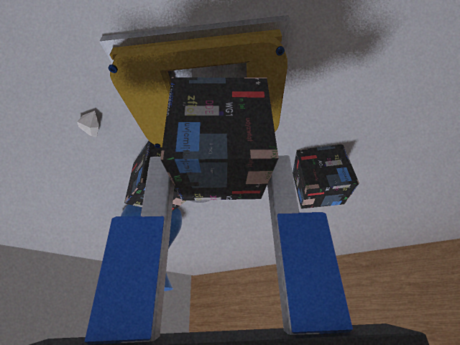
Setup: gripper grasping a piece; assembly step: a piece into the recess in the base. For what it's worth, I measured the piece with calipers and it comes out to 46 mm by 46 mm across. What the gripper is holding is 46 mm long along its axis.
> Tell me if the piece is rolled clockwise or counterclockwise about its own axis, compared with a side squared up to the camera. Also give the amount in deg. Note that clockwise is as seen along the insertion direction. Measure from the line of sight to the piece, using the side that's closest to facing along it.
1° counterclockwise

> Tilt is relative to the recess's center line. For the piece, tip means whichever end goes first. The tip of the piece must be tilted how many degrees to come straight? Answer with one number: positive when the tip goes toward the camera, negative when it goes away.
-6°

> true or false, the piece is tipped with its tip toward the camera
true

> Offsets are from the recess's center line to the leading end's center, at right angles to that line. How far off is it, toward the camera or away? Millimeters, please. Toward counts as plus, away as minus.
+8 mm

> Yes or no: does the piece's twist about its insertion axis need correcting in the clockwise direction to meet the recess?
No

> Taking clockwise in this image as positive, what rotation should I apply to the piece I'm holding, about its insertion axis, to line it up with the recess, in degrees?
-6°

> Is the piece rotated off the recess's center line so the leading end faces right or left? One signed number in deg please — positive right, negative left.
1
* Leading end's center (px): (220, 110)
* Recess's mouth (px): (212, 102)
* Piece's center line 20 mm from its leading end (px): (220, 139)
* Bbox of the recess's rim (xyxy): [164, 64, 248, 131]
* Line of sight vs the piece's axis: 47°
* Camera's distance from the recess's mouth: 14.9 cm
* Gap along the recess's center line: 0.017 m
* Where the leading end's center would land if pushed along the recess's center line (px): (219, 91)
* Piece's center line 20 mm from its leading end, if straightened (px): (221, 136)
